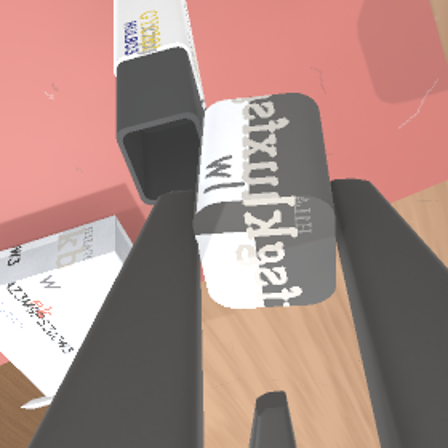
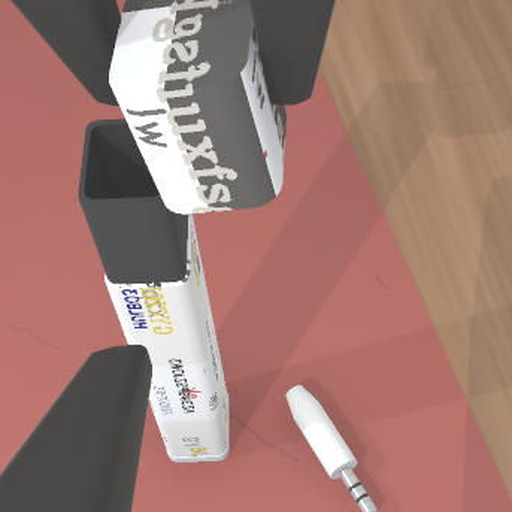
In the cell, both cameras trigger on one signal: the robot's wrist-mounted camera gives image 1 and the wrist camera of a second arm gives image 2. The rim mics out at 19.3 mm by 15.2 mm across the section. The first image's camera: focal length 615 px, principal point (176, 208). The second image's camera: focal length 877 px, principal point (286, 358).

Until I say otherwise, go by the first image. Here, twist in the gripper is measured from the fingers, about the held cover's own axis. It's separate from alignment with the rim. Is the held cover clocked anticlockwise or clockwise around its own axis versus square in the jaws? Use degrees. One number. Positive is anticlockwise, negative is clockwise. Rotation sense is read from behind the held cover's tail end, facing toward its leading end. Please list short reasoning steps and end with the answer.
Across its leading end, its midline runs from (208, 157) to (320, 146)
Square in the fingers, that would run from (208, 153) to (320, 149)
So it's rolled about 4° anticlockwise
So: 4
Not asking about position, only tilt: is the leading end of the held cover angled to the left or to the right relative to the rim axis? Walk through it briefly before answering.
Leading end at (263, 151)
20 mm back along its center line: (266, 230)
If it were straight, that would be at (285, 229)
The difference has a component of 19.5 px to the left
At about 6.4 px/mm, that's 19.5 / 6.4 = 3.0 mm
Its tail end leans asin(3.0 / 20) = 9° that way, so its leading end points to the right
So: Right
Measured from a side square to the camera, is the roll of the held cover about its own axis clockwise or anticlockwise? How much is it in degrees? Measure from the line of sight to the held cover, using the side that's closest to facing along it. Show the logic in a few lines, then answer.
Across its leading end, its midline runs from (208, 157) to (320, 146)
Square to the camera, that would run from (208, 154) to (320, 149)
So it's rolled about 4° anticlockwise
So: 4° anticlockwise
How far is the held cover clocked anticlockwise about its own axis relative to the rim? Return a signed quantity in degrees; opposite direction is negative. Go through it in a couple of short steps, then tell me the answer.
Across its leading end, its midline runs from (208, 157) to (320, 146)
Matched to the rim, that would run from (209, 160) to (320, 143)
So it's rolled about 4° clockwise
So: -4
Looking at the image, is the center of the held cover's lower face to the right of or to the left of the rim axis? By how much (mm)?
17.4 mm right
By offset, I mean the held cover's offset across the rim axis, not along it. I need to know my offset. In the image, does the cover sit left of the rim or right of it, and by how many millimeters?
Right of it, 17.4 mm
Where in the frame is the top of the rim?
(168, 161)
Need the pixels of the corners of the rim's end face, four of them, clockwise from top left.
(112, 131), (196, 109), (219, 189), (144, 207)
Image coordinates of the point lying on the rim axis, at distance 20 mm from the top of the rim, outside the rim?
(176, 239)
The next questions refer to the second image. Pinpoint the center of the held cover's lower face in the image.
(225, 156)
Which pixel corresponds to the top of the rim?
(125, 159)
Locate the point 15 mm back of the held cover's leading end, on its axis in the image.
(202, 87)
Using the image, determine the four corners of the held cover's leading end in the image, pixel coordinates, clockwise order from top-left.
(176, 110), (288, 98), (281, 206), (160, 217)
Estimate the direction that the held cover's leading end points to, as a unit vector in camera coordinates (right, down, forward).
[0.18, 0.51, 0.84]
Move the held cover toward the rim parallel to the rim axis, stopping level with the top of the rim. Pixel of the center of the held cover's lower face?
(226, 163)
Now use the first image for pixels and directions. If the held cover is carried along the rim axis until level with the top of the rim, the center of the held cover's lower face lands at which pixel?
(262, 146)
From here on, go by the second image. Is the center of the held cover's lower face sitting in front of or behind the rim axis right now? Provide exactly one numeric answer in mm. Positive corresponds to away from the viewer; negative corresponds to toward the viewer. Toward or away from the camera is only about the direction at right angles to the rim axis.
-4.9
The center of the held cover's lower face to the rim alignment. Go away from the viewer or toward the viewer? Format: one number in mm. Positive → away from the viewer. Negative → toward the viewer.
4.9
